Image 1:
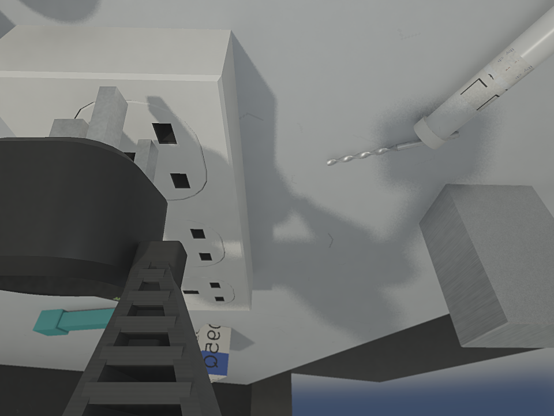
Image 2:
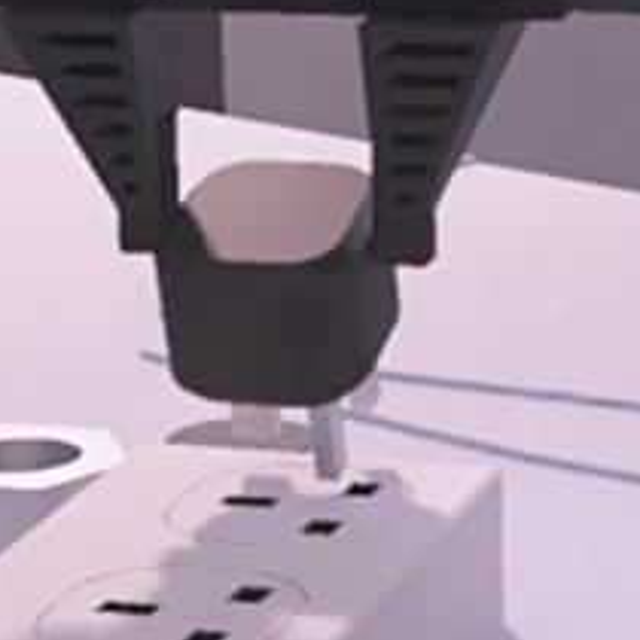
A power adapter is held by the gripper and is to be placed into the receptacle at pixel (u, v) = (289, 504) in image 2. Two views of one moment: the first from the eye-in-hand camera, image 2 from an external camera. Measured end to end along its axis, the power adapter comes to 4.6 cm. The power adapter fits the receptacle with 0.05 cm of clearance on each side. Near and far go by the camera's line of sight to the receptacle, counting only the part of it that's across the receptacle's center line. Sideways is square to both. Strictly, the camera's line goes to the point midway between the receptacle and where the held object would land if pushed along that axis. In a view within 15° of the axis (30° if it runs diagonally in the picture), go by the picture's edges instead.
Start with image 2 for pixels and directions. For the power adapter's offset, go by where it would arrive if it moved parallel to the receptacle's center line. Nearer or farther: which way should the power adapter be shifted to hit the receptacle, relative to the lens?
Nearer
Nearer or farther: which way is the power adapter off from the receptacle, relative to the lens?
Farther
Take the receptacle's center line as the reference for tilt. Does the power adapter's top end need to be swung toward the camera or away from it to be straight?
The top end needs to be swung away from the camera.
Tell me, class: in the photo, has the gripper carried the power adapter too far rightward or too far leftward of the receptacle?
It has carried it too far rightward.
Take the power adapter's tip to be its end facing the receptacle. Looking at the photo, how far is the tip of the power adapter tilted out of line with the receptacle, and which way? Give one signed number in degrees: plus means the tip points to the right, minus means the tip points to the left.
4.7°
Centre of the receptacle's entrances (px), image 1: [145, 159]
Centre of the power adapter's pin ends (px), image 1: [100, 122]
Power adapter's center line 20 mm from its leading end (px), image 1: [84, 186]
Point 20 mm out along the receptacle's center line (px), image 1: [128, 204]
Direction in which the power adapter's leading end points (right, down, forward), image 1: [0.00, -0.93, 0.37]
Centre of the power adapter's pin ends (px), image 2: [298, 436]
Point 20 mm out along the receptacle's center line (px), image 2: [286, 393]
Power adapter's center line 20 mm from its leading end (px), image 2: [286, 339]
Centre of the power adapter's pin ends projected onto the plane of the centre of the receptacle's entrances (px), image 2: [299, 469]
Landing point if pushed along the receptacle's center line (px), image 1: [107, 109]
